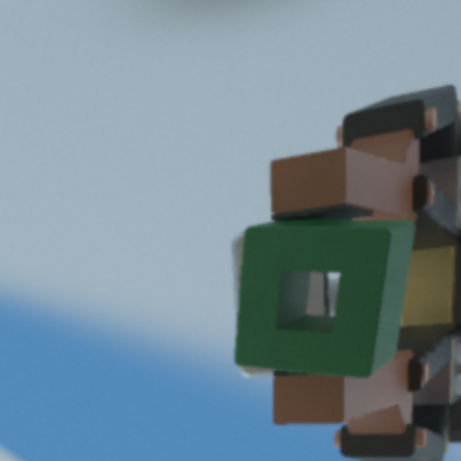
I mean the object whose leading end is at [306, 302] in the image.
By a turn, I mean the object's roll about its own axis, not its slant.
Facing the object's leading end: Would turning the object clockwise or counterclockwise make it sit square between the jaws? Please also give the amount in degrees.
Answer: counterclockwise, 8°
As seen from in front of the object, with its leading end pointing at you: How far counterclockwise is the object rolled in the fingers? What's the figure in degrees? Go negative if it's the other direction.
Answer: -8
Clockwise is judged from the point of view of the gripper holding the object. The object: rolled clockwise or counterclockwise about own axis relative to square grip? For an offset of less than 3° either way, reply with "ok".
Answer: counterclockwise
